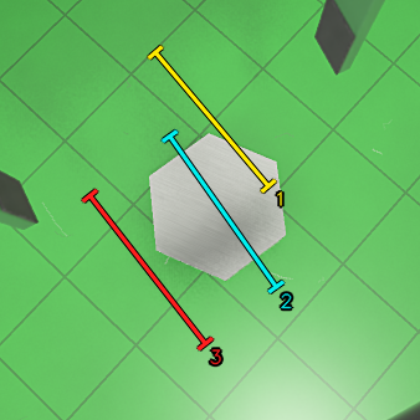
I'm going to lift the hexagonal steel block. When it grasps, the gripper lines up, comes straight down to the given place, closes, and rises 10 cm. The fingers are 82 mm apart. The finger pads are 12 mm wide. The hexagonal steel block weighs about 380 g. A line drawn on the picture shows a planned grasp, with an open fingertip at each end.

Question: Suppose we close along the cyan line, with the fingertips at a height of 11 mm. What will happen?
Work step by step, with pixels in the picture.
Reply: Open fingertips: (169, 136) and (276, 286)
Way in: clear.
The fingers overlap it by 7 mm from their tips.
Width at the pads: 55 mm
Once gripped, the pads press on it head-on.
Weight: about 380 g
Center of mass: (217, 208), 1 mm horizontally from the middle of where it's gripped
The pads can hold that.
Answer: It's held firmly, and lifts cleanly.
